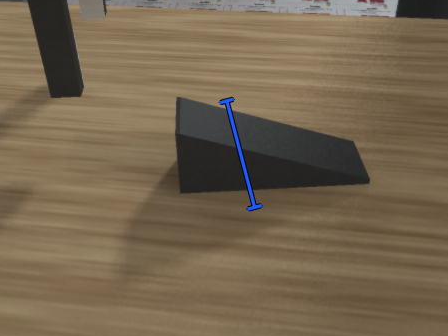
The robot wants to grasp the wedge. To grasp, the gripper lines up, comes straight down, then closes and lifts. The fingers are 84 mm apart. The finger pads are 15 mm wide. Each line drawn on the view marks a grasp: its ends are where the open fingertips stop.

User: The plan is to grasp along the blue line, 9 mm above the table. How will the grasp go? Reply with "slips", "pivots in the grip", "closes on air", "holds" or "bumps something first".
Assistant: holds
